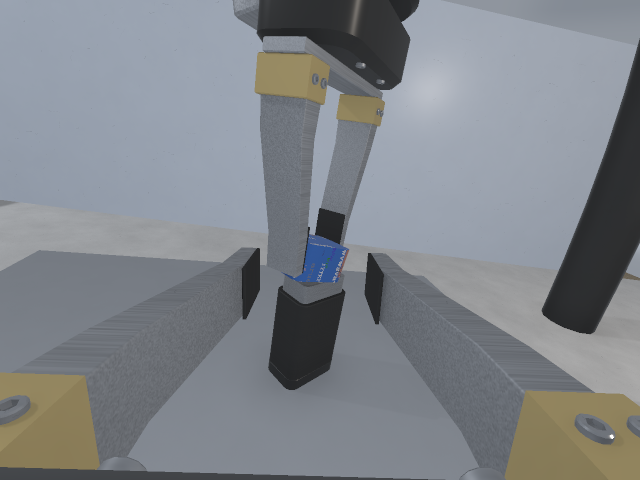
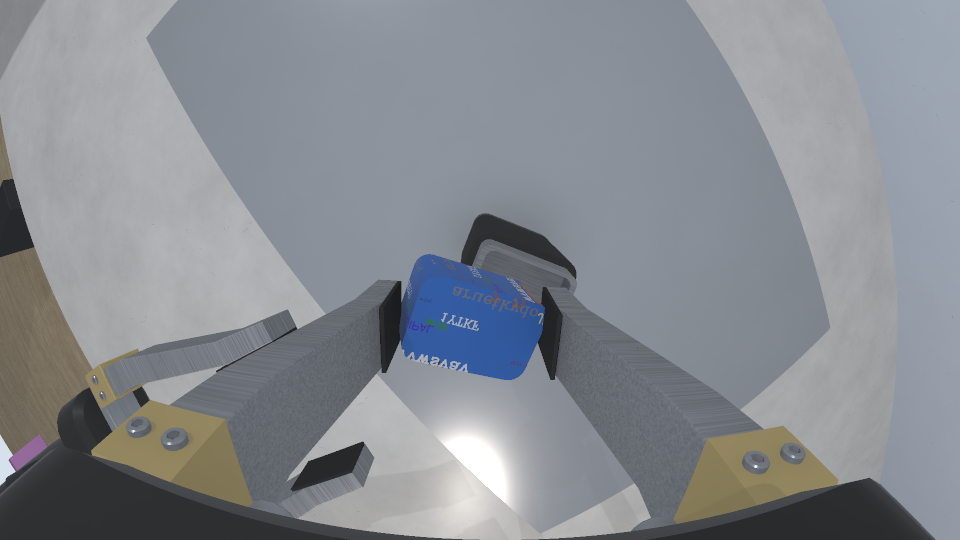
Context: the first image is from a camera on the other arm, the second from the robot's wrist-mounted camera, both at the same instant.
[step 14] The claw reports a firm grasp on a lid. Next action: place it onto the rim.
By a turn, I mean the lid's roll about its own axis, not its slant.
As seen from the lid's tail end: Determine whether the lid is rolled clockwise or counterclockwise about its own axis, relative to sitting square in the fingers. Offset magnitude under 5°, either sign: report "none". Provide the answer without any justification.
clockwise

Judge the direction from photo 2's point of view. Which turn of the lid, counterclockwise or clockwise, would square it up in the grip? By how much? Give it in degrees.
19° counterclockwise

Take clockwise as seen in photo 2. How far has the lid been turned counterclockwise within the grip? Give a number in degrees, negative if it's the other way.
-19

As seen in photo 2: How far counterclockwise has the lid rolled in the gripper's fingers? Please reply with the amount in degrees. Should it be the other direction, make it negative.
-19
